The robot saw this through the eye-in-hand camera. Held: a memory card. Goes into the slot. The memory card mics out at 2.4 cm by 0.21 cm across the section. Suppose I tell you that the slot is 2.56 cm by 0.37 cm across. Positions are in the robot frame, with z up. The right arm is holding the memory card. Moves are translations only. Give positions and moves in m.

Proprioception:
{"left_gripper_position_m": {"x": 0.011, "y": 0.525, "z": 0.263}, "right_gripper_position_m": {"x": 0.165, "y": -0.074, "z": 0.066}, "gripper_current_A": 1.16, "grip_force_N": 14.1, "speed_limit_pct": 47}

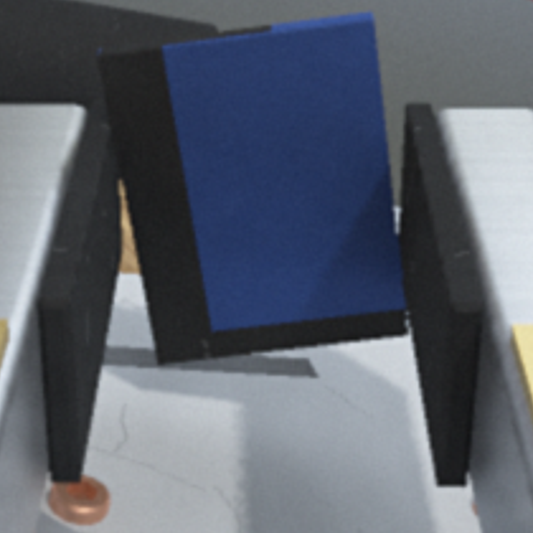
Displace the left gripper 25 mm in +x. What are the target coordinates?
{"x": 0.036, "y": 0.525, "z": 0.263}
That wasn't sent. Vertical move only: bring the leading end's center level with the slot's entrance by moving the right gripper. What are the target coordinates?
{"x": 0.165, "y": -0.074, "z": 0.058}
